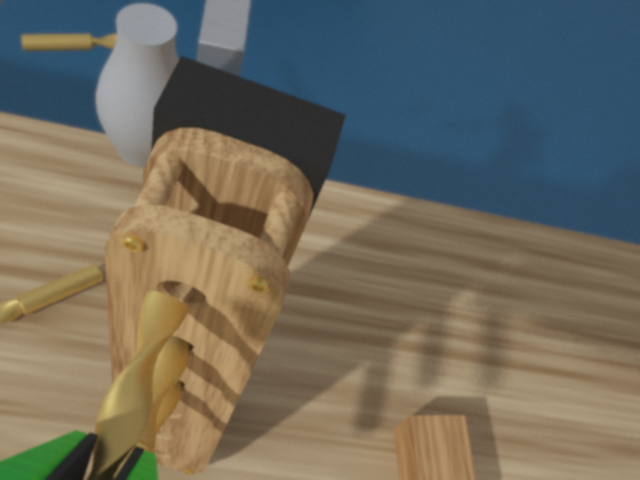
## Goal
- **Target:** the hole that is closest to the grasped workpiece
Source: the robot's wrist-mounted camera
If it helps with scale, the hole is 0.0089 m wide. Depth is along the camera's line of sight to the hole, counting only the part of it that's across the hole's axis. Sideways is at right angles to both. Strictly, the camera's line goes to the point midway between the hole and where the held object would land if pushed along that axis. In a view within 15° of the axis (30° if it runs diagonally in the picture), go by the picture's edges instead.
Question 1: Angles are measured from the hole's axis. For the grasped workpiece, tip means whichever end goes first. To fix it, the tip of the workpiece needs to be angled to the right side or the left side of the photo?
It needs to be angled to the right side.

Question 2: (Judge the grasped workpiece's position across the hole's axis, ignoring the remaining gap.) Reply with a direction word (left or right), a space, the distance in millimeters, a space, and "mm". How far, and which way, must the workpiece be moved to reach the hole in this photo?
right 2.3 mm

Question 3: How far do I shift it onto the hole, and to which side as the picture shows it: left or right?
2.3 mm to the right

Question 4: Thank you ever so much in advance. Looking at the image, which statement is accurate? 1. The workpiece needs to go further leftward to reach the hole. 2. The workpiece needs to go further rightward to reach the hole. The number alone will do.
2

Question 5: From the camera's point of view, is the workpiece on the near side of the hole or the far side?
The near side.

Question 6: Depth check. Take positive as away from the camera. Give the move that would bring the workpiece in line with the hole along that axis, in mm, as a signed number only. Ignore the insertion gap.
+3.2
